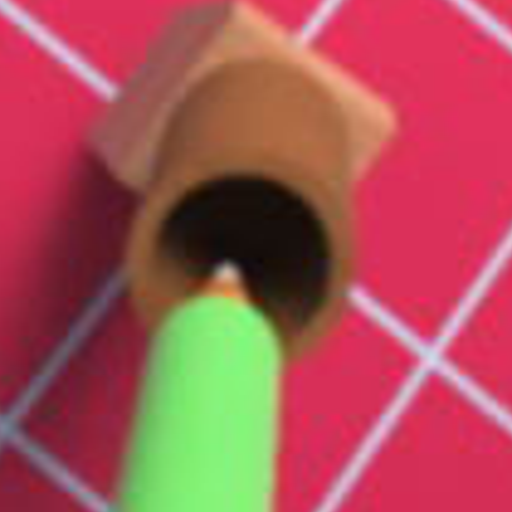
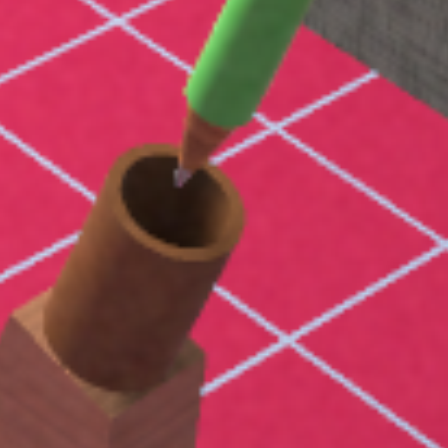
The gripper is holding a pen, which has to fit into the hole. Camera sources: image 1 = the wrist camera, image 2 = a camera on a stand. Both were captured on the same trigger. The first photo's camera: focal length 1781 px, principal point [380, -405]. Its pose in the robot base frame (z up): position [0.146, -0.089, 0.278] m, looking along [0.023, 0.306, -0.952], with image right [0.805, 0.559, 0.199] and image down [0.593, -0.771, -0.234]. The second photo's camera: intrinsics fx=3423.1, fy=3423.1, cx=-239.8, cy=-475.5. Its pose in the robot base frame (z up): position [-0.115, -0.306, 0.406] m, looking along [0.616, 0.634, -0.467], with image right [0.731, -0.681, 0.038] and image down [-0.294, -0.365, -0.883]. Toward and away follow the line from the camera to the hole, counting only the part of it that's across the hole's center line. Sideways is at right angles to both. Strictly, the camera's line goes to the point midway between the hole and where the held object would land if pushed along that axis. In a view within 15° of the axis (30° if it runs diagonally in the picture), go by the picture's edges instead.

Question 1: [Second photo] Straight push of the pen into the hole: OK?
Yes. It's lined up and straight, so slide it straight in.

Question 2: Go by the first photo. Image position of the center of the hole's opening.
[241, 263]

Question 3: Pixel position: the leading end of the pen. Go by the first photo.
[227, 272]

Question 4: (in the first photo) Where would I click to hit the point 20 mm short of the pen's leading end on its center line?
[210, 381]

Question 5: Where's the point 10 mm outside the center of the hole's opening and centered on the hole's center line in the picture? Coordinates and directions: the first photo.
[234, 312]

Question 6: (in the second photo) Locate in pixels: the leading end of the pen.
[178, 183]

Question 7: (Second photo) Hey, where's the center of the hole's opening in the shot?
[176, 201]

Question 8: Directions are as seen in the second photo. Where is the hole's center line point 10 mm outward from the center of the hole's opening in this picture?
[200, 153]

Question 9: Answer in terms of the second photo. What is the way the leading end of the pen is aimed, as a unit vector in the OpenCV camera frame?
[-0.23, 0.74, 0.63]

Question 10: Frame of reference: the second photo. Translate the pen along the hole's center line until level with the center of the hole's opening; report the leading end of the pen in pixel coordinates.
[168, 204]

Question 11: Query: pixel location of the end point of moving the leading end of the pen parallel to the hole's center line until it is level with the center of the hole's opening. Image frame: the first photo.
[229, 252]

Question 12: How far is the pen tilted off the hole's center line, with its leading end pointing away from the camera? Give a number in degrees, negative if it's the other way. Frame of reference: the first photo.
0.1

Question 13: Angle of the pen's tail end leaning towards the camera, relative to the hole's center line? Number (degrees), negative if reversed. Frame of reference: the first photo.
0.1
